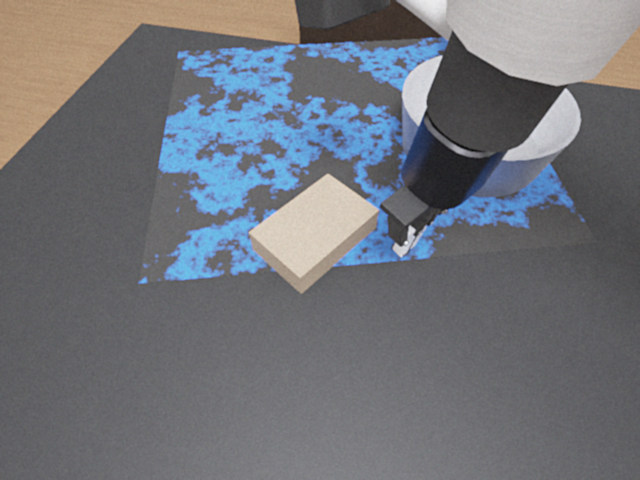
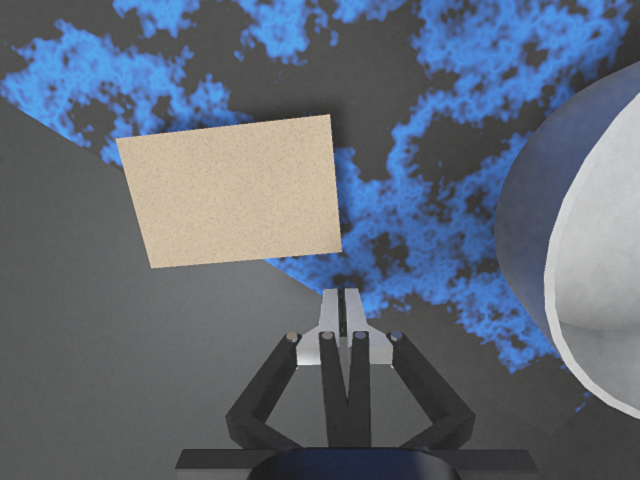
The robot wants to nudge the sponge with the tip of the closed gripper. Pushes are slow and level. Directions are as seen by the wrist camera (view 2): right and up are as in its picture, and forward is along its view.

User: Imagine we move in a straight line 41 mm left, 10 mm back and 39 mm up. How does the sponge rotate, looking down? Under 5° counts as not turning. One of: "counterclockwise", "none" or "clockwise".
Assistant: none

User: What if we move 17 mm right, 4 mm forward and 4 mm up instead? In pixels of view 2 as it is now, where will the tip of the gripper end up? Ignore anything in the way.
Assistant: (371, 286)

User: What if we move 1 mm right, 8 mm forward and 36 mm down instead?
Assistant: (341, 356)
